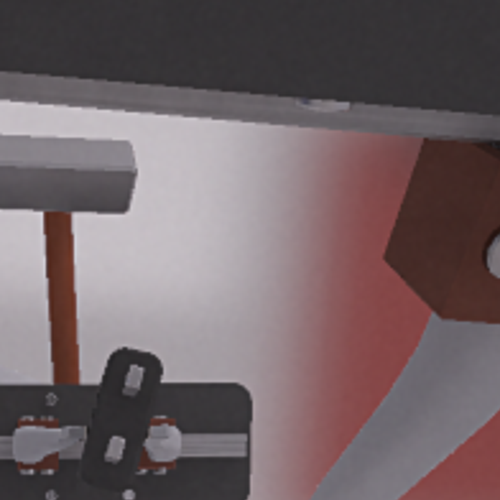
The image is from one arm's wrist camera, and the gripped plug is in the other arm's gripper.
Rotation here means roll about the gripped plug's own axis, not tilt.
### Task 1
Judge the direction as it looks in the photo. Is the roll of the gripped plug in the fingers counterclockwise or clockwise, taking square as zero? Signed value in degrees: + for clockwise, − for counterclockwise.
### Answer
15
